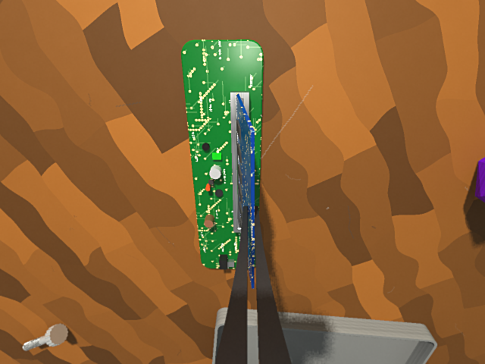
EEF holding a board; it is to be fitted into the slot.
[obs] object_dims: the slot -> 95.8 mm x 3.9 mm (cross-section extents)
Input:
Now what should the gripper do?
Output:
Swing the board's rear end 8° to the left and 5° nearer to the camera, pivoting on its leading end. Shift the board 0.9 mm to the right and 6.1 mm further from the camera. Then slide it straight in.
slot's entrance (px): x=240, y=171
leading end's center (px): x=239, y=165
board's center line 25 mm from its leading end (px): x=244, y=186
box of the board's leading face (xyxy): [235, 97, 242, 218]
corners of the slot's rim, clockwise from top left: x=236, y=99, x=242, y=99, x=243, y=228, x=238, y=228
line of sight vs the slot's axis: 24°
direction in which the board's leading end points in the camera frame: [-0.12, -0.53, 0.84]
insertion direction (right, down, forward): [0.02, -0.45, 0.89]
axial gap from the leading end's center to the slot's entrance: 4.7 mm
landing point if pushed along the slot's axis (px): x=239, y=162
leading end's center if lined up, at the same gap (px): x=240, y=174
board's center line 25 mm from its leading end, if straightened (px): x=238, y=182
